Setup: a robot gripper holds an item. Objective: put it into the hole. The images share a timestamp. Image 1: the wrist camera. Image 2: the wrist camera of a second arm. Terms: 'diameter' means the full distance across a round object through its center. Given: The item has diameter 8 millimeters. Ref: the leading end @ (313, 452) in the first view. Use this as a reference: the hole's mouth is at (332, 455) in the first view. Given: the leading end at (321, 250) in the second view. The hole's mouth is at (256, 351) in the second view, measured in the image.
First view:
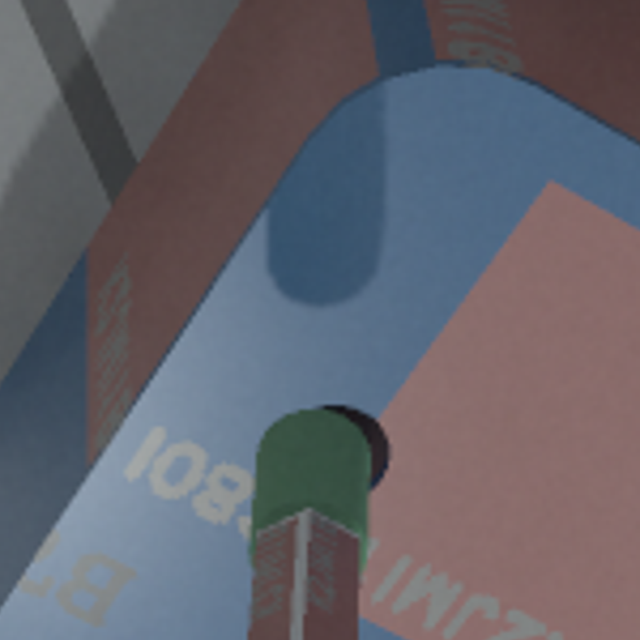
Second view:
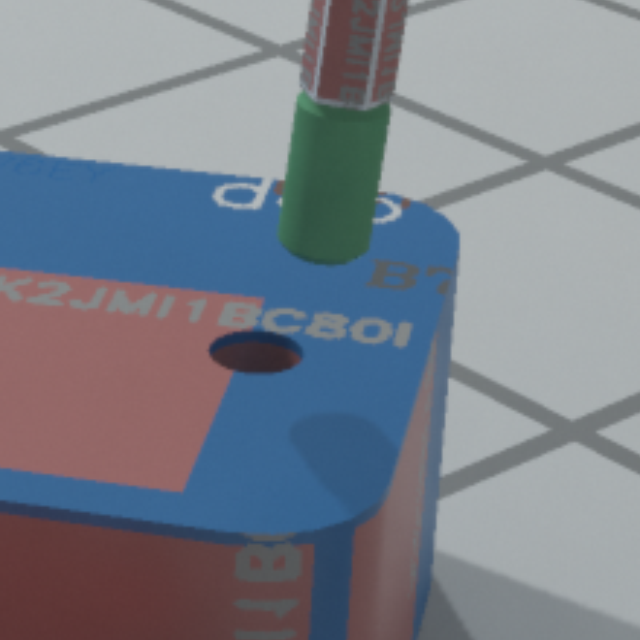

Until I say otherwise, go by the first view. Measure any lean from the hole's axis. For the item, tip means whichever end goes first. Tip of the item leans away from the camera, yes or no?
Yes

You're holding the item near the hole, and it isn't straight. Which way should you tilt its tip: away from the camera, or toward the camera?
toward

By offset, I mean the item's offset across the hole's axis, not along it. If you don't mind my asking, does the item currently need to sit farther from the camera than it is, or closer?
farther

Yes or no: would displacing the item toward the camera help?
No

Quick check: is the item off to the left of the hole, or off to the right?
It's off to the left.

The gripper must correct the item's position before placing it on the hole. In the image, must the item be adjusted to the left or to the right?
To the right

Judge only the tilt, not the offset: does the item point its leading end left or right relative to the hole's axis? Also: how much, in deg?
Right, 5 degrees
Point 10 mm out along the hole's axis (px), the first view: (340, 525)
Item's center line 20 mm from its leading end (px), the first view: (305, 602)
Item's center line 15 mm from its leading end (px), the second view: (346, 88)
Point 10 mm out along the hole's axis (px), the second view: (260, 252)
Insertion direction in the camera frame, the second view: [0.02, 0.88, 0.47]
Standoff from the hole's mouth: 13.6 mm
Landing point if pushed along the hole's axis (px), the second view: (313, 389)
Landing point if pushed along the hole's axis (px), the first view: (304, 359)
